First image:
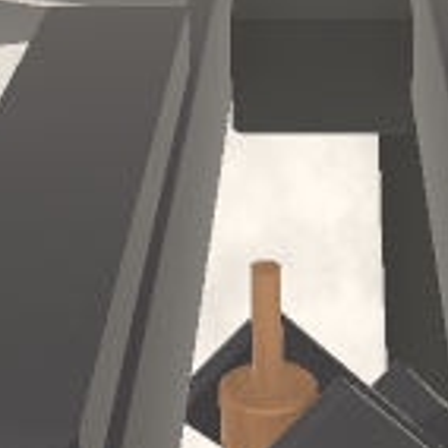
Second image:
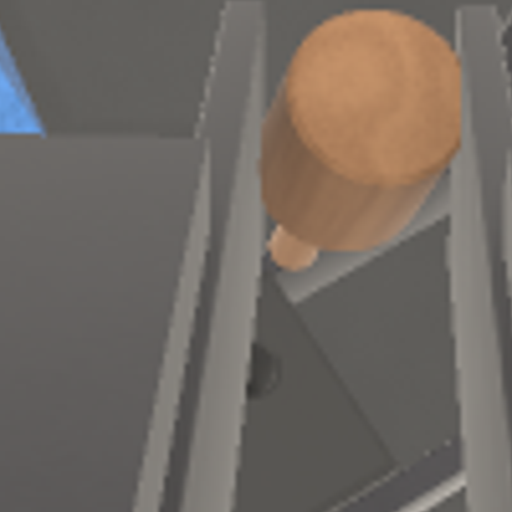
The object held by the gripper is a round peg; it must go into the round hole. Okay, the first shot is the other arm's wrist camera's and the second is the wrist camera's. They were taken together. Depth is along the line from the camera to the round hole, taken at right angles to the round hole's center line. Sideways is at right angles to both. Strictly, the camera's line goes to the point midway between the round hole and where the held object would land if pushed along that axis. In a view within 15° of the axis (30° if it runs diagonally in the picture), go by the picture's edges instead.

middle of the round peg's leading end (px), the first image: (265, 267)
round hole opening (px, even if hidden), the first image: (292, 114)
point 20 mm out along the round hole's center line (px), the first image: (293, 249)
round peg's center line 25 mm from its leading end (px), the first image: (268, 417)
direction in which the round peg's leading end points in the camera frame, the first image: [0.00, -0.94, -0.34]
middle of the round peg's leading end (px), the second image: (293, 247)
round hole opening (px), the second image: (249, 368)
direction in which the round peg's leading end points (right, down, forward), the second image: [-0.21, 0.35, 0.91]
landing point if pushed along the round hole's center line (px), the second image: (248, 322)
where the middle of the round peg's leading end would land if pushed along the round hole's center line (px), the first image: (262, 122)
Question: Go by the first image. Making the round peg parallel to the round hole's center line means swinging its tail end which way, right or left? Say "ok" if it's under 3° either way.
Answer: ok
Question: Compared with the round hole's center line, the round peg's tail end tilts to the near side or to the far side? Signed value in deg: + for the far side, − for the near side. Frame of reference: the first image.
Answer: 1
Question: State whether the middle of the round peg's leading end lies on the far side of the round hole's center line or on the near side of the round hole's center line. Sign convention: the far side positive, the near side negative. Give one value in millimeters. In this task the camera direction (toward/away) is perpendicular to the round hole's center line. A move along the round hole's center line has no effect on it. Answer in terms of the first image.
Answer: -2.3
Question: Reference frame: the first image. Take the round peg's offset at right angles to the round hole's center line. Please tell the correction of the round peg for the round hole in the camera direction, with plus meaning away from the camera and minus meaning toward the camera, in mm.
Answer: +2.3 mm
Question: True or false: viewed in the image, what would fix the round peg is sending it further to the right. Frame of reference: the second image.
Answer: True
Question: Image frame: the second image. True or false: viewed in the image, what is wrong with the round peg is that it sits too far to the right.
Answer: False
